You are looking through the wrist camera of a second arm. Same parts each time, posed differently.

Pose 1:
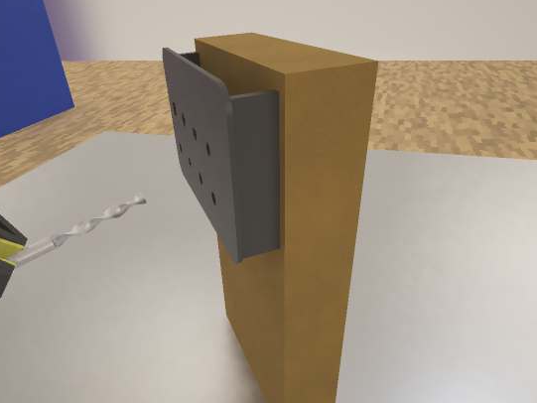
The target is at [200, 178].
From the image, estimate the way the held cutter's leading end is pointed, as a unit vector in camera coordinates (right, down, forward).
[0.80, -0.47, 0.37]

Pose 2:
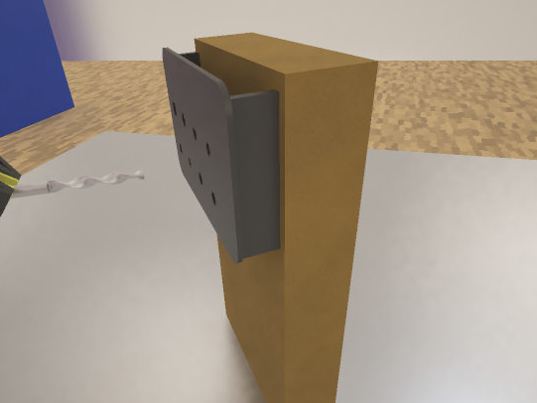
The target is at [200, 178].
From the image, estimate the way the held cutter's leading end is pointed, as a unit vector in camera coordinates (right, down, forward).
[0.96, -0.17, 0.22]

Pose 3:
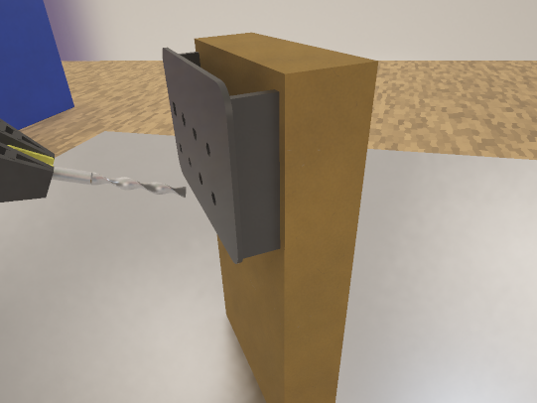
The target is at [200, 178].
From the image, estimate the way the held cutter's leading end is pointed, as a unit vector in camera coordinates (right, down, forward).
[0.92, 0.11, 0.37]

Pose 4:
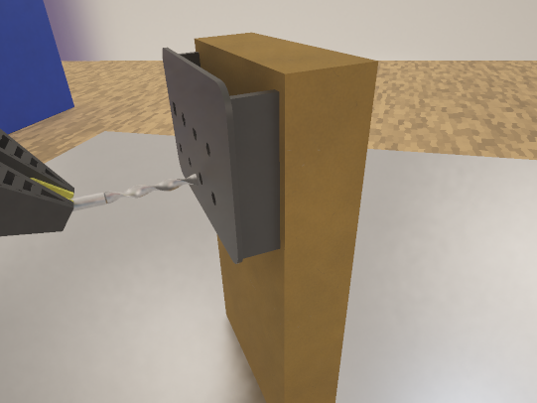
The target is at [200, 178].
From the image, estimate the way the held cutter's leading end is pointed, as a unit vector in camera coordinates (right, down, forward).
[0.94, -0.23, 0.26]

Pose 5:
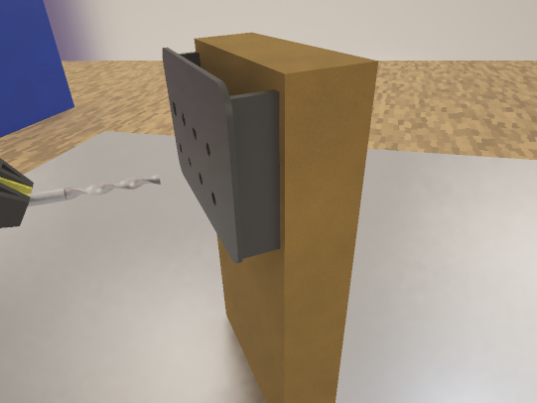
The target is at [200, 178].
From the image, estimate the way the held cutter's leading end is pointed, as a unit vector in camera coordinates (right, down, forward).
[0.93, -0.20, 0.31]
